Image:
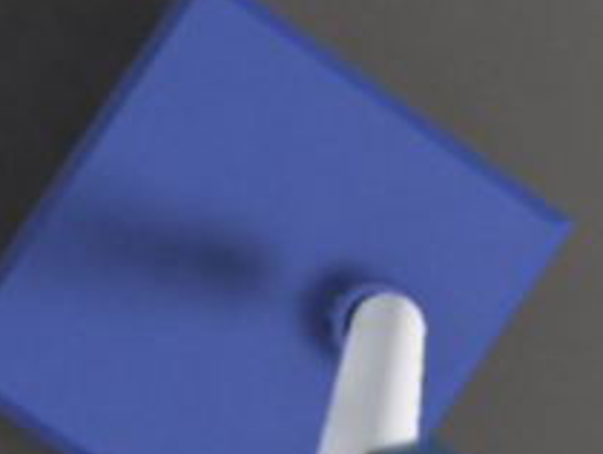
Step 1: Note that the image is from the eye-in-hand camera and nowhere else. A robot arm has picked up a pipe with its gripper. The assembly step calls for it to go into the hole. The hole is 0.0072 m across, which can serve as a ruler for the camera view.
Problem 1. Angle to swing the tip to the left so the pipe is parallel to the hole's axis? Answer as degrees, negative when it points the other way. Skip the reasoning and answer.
6
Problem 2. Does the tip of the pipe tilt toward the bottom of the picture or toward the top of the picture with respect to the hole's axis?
up
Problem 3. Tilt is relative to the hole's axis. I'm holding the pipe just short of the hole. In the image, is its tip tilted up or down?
Up
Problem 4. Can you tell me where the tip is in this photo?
[387, 328]
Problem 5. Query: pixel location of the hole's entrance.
[378, 327]
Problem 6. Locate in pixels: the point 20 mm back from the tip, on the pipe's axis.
[380, 370]
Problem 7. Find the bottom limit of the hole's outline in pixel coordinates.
[378, 362]
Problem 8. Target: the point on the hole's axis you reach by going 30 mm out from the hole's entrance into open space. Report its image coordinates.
[406, 345]
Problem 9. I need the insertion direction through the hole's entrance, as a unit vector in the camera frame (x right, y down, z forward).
[-0.07, -0.09, 0.99]
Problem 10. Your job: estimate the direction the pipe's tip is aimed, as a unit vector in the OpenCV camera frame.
[0.04, -0.22, 0.97]
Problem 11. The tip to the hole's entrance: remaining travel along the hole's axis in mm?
Unclear when looking along the axis: probably 0 to 21 mm. A side view would settle it.
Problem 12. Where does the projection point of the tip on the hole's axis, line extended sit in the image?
[389, 334]
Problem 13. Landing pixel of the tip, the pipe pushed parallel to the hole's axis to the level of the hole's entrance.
[377, 322]
